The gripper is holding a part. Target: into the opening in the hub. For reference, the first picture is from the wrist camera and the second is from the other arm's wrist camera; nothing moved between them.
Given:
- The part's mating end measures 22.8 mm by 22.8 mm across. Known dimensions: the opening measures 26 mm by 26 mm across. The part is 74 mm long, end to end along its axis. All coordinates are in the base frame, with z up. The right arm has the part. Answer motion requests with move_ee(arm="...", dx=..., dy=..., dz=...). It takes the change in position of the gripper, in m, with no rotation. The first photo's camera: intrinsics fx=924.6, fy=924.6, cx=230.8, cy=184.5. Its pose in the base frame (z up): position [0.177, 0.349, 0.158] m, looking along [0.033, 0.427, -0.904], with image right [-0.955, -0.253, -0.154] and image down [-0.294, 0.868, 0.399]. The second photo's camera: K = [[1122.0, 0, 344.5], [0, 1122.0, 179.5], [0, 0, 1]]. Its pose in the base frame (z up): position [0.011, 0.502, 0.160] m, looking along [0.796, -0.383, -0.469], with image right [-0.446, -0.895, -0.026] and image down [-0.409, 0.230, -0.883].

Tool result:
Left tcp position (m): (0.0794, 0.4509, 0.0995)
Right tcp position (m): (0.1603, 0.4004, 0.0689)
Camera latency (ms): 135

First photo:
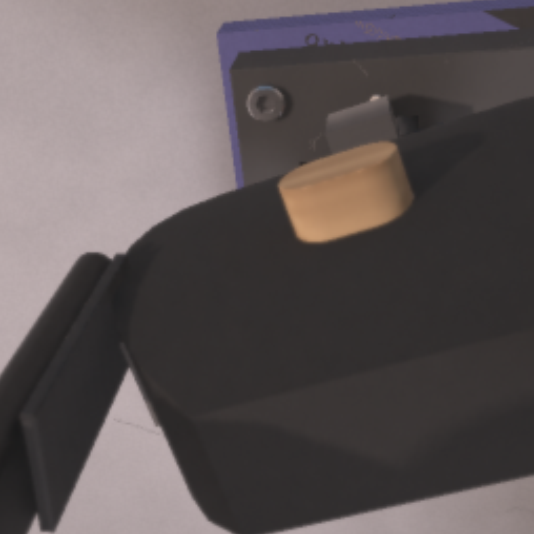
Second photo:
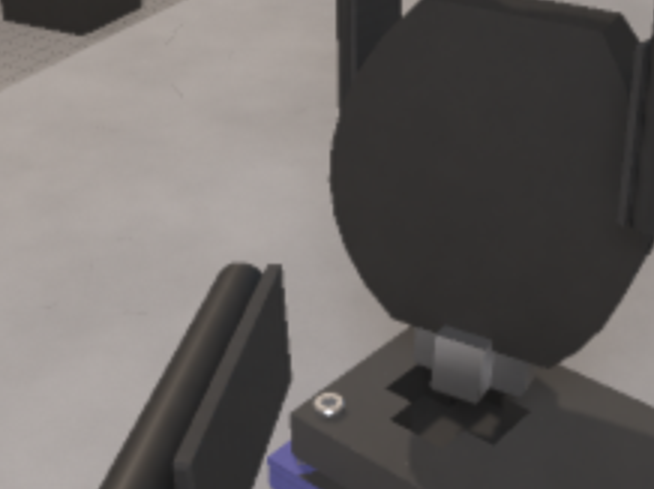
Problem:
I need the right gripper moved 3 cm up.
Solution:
move_ee(arm="right", dx=0.0000, dy=0.0000, dz=0.0300)
